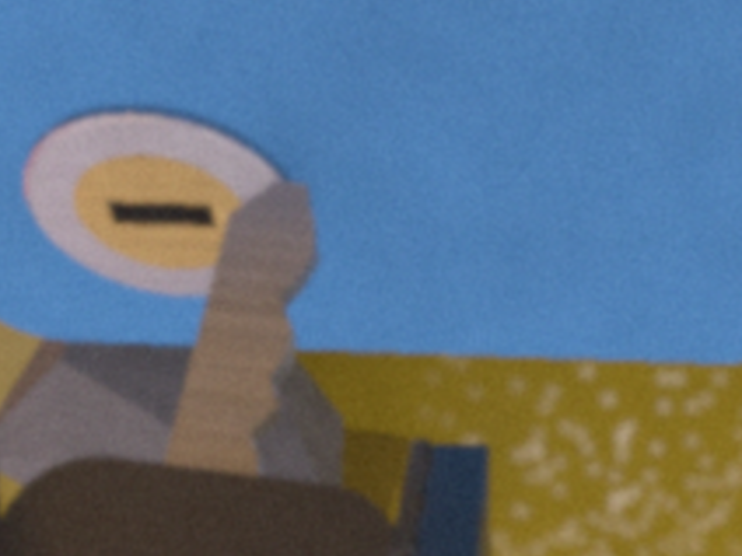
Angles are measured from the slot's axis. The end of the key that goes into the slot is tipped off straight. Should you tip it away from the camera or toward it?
away
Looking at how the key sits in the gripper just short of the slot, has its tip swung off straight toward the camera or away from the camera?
Its tip has swung 13° toward the camera.
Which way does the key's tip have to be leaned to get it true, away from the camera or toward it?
Away
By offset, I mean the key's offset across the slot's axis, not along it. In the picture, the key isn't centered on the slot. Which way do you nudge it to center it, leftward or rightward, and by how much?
Leftward, 9 mm
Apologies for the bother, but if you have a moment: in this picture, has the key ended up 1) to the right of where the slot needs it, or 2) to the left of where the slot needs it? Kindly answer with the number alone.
1
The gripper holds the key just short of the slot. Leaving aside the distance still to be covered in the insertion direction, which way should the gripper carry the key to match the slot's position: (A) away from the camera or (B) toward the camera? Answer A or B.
A
